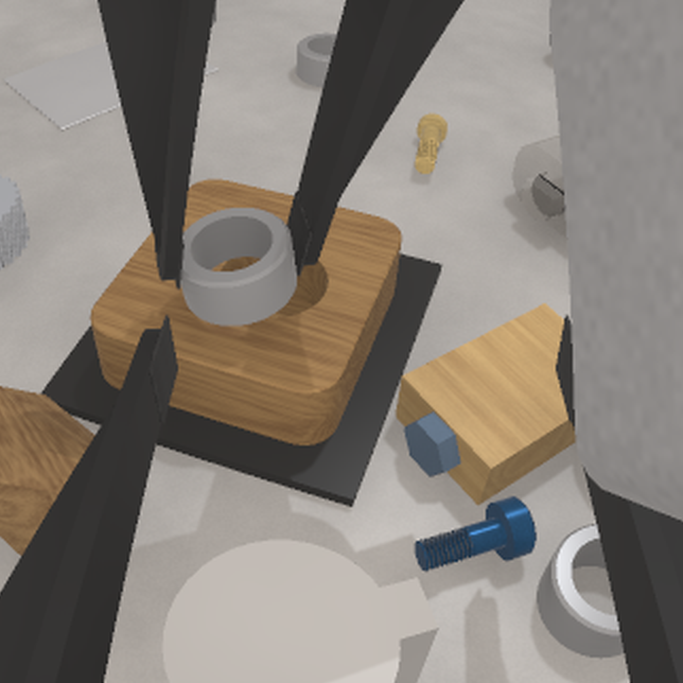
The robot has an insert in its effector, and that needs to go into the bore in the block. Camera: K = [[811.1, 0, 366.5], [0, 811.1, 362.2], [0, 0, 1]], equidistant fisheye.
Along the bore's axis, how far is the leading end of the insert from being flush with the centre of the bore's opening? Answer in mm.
6.5 mm

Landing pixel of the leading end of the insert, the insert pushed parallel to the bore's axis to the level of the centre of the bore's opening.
(241,301)

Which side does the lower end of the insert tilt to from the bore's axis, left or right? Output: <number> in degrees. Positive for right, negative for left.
8

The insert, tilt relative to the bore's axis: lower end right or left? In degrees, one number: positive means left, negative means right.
-8

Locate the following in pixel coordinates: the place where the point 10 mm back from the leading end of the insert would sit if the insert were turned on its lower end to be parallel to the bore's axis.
(239,254)

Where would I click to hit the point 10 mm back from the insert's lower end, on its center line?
(234,256)

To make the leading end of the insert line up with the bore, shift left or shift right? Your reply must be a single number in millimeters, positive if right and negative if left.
9.0

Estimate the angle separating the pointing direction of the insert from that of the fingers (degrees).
18°

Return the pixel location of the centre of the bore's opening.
(273,279)

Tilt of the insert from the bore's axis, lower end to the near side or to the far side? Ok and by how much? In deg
far side, 2°

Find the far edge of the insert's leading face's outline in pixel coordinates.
(240,246)

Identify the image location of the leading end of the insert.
(240,283)

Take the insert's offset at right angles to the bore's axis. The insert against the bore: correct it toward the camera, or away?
away

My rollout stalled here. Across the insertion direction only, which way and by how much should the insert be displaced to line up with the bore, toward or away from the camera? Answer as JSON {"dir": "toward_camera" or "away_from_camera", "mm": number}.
{"dir": "away_from_camera", "mm": 8.8}

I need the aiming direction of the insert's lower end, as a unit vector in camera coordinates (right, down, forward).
[0.05, 0.64, 0.76]
